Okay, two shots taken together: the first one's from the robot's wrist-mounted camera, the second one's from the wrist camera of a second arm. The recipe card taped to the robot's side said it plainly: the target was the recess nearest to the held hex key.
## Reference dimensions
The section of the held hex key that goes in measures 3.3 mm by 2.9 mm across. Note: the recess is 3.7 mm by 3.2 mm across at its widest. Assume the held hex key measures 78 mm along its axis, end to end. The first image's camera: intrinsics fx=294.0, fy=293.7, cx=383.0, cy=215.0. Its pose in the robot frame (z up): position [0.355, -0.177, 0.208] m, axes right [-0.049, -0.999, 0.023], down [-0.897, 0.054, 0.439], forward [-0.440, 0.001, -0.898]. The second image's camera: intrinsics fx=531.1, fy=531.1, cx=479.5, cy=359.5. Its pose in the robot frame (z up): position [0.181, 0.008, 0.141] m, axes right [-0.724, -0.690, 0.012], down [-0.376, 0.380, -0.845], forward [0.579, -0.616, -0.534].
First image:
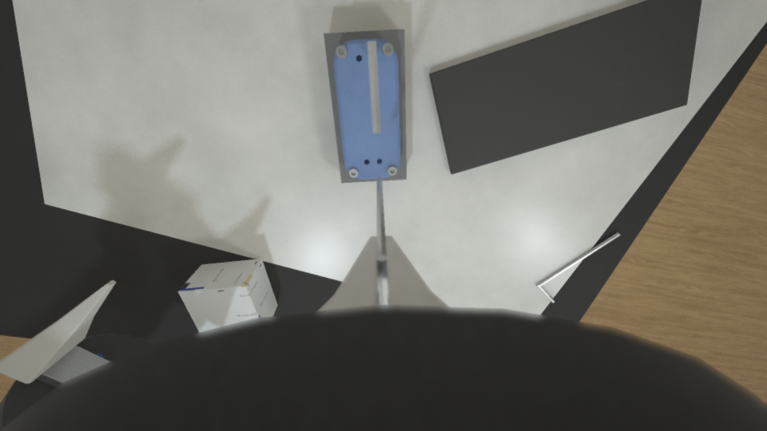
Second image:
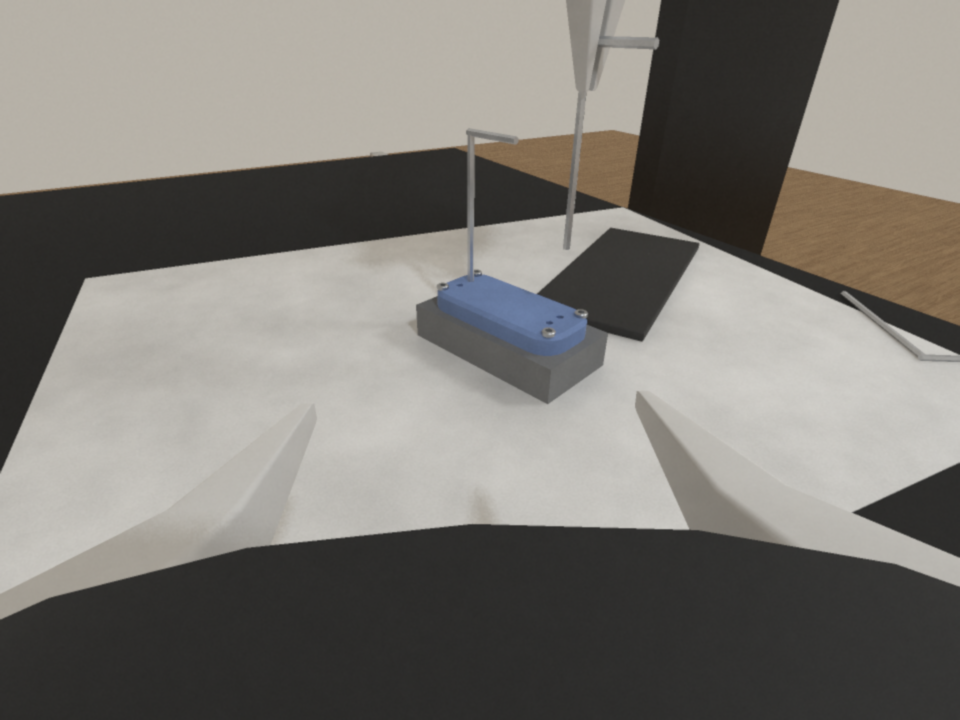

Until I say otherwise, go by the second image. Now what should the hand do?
It's lined up and straight, so push it straight in.
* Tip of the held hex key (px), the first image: (379, 178)
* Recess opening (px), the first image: (379, 161)
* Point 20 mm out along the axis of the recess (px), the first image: (379, 171)
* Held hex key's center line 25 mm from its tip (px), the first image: (379, 196)
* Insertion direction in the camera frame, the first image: [-0.02, -0.44, 0.90]
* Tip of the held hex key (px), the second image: (566, 248)
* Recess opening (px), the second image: (559, 316)
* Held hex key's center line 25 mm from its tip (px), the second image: (572, 189)
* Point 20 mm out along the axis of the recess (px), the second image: (564, 276)
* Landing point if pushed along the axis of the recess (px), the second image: (559, 317)
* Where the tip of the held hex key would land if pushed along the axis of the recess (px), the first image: (378, 161)

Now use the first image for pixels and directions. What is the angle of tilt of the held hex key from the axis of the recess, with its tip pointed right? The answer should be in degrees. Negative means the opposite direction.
0
